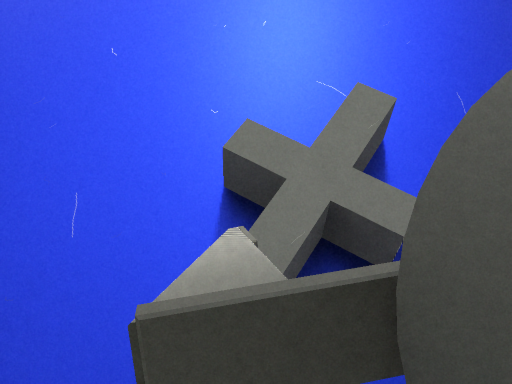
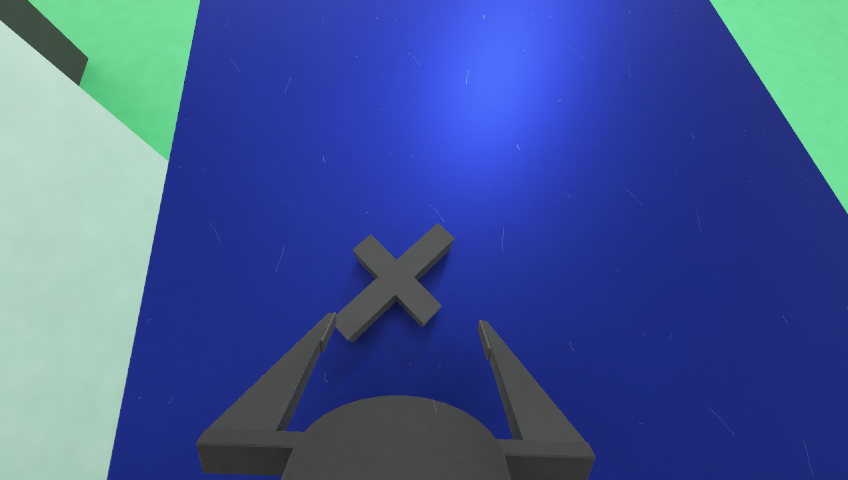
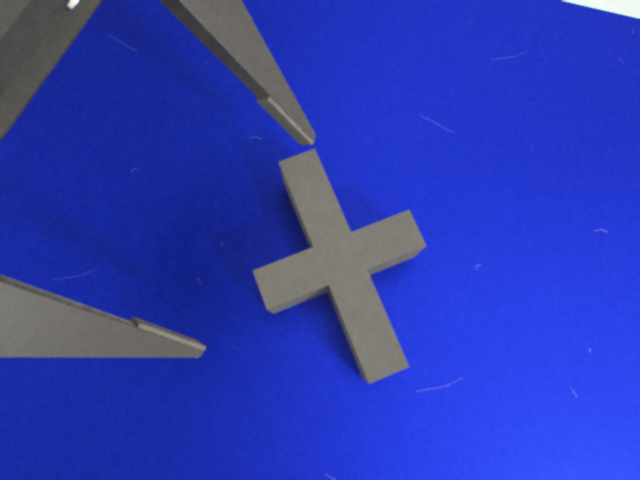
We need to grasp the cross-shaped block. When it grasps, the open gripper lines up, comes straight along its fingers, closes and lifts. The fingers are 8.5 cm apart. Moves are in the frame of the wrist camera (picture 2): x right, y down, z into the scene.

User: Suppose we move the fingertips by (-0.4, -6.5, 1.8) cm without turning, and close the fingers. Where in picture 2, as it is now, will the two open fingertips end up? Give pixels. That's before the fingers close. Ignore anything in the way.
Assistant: (338, 210) and (468, 218)

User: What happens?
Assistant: The fingers miss it, and close on air.

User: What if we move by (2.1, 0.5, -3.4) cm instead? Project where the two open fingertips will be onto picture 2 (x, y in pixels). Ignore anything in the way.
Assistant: (360, 345) and (532, 353)
